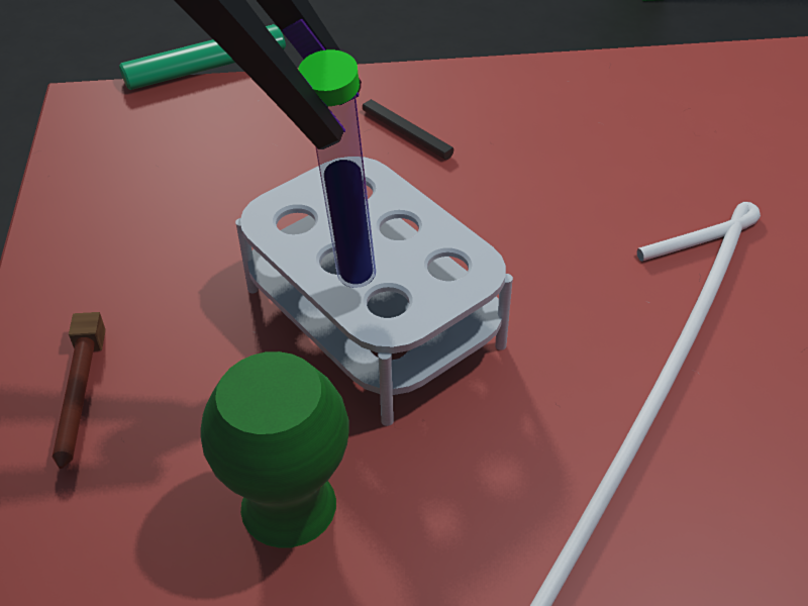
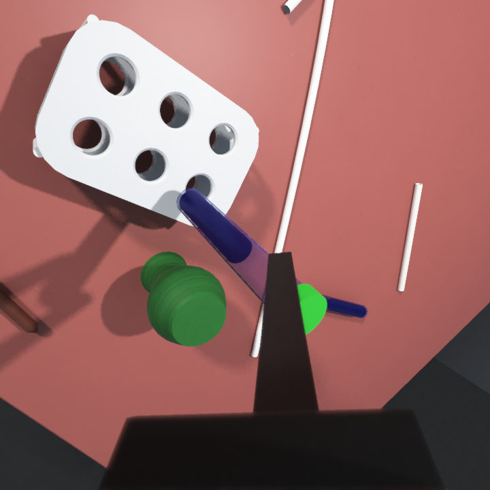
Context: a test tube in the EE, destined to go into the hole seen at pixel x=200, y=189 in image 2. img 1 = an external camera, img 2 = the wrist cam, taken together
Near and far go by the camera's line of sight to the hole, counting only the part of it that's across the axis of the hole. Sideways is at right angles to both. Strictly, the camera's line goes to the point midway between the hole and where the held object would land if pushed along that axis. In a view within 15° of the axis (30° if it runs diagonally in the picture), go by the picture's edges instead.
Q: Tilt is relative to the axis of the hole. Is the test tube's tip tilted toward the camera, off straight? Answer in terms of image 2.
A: Yes.
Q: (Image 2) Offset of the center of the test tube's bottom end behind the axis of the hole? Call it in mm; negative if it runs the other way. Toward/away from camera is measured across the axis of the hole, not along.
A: -8.4
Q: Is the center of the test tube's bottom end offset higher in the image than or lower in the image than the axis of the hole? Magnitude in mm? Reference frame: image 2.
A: Lower, 8.5 mm
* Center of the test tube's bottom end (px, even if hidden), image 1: (356, 273)
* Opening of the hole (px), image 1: (387, 300)
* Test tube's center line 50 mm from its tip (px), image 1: (344, 186)
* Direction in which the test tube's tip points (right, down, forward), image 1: [0.05, 0.58, 0.81]
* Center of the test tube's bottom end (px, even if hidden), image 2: (189, 200)
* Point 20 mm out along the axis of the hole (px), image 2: (214, 197)
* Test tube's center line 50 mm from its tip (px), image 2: (232, 243)
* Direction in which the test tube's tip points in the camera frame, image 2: [-0.50, -0.48, 0.72]
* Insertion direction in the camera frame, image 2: [-0.49, -0.35, 0.80]
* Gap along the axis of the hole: 12.5 mm
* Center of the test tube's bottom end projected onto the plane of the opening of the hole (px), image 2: (181, 195)
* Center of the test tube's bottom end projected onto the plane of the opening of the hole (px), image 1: (358, 296)
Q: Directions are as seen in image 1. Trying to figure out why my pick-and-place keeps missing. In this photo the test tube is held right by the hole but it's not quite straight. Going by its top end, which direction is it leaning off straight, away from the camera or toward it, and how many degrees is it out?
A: Toward the camera, 8°
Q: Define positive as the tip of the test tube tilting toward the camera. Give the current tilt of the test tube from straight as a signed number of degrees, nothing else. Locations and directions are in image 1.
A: -8
